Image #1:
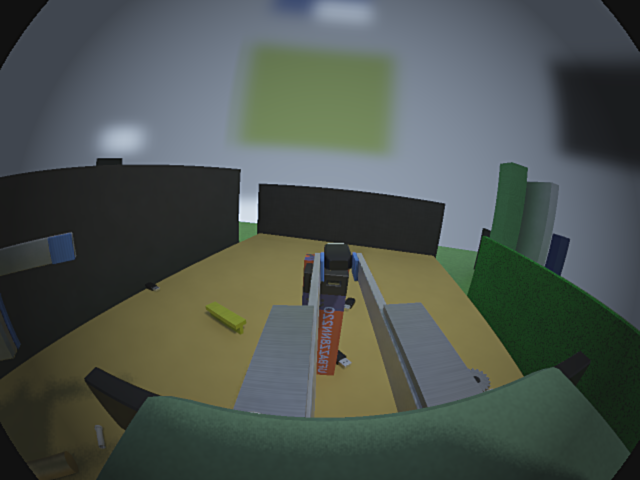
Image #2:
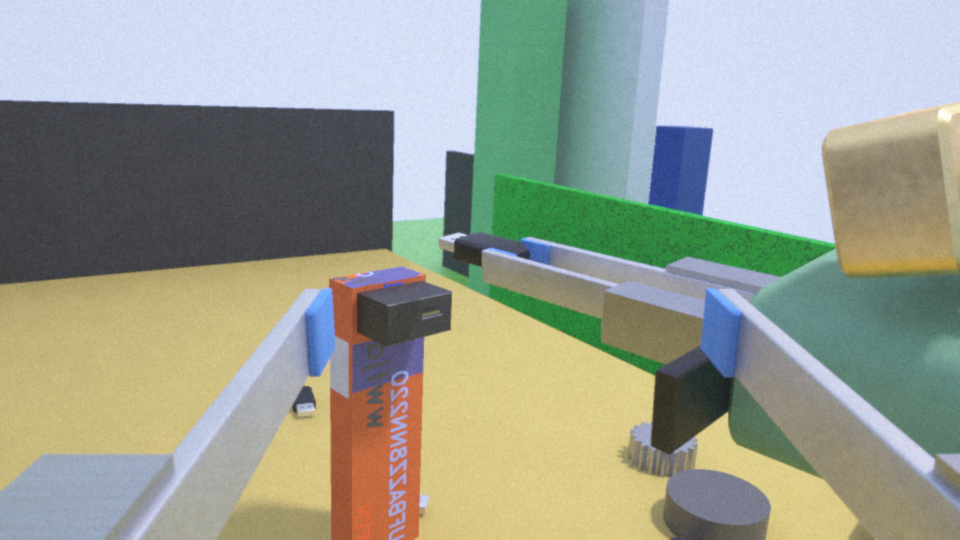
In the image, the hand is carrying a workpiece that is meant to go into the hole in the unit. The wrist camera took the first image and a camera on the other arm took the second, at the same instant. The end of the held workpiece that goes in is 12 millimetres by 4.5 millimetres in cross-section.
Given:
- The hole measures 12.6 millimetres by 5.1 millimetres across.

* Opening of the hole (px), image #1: [333, 283]
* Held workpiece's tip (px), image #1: [335, 245]
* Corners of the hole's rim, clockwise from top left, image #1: [326, 280], [341, 281], [341, 286], [326, 285]
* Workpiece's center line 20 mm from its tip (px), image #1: [336, 253]
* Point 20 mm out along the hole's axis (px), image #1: [334, 294]
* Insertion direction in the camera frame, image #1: [0.02, -0.27, 0.96]
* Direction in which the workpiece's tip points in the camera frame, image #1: [0.00, -0.27, 0.96]
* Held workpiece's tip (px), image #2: [448, 240]
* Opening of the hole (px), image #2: [432, 311]
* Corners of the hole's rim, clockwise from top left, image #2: [422, 309], [443, 304], [443, 314], [421, 319]
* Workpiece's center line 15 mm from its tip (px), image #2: [472, 246]
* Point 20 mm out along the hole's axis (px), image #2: [461, 323]
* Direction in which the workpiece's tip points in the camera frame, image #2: [-0.69, -0.21, 0.69]
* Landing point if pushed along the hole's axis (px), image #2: [430, 235]
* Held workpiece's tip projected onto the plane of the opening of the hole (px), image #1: [335, 241]
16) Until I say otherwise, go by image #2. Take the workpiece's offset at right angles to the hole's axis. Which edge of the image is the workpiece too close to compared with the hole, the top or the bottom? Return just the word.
top
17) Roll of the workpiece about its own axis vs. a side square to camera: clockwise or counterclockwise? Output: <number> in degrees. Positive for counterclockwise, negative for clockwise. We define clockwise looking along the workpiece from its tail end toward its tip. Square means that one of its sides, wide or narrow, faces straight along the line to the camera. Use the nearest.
22
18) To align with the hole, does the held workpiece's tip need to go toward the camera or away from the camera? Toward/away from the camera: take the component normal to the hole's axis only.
Away
